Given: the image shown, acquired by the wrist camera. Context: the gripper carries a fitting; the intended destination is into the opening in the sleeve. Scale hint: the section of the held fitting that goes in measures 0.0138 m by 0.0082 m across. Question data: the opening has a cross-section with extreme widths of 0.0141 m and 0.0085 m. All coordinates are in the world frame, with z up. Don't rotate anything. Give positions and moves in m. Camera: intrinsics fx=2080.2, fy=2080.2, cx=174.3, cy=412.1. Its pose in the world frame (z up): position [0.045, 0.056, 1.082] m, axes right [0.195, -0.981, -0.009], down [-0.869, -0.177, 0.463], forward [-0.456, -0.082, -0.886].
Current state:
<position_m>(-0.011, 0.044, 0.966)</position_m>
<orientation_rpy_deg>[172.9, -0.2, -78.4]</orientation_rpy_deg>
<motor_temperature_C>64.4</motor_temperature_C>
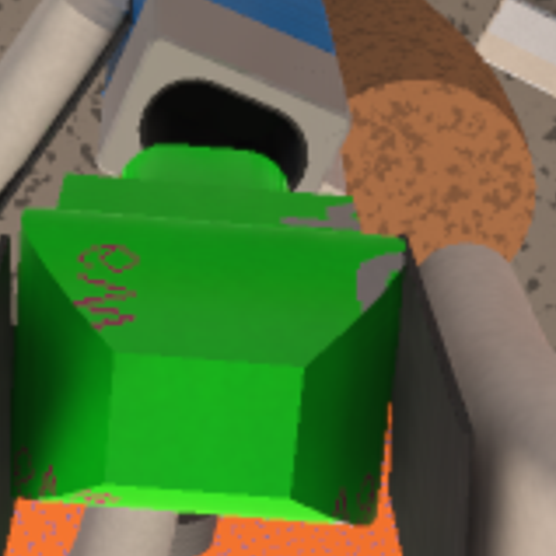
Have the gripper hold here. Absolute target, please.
(-0.011, 0.044, 0.966)
